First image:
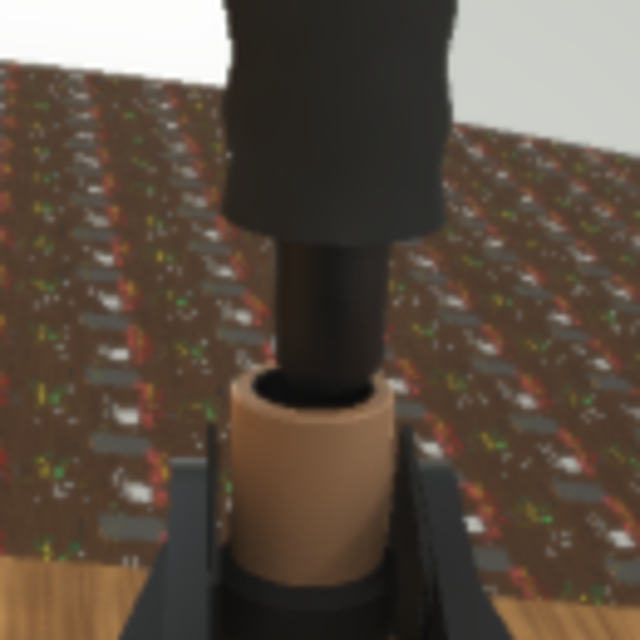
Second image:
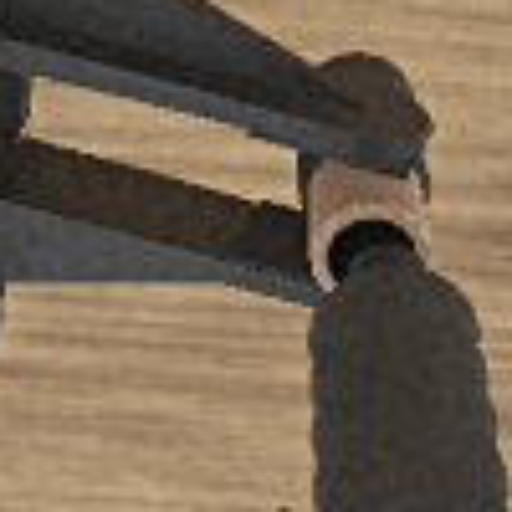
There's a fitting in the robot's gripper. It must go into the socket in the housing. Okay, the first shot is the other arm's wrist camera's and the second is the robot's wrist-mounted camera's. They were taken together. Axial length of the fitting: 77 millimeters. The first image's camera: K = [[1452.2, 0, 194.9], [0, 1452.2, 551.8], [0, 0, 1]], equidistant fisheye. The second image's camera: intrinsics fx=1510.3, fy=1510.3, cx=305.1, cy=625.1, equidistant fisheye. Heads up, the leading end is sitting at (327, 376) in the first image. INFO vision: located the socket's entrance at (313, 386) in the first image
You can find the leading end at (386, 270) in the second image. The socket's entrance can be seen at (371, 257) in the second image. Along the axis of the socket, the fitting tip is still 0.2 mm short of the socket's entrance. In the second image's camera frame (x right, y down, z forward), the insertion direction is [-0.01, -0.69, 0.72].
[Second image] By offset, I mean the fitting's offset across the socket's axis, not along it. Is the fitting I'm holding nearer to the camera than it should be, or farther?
It's farther than it should be.
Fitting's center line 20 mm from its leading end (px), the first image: (334, 176)
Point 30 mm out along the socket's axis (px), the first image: (323, 77)
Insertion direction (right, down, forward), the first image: [0.00, 0.87, 0.49]
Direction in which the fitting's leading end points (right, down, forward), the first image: [0.00, 0.87, 0.49]
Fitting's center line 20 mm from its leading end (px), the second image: (395, 354)
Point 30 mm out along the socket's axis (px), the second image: (383, 388)
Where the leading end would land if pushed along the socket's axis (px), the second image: (386, 270)
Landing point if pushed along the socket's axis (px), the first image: (327, 377)
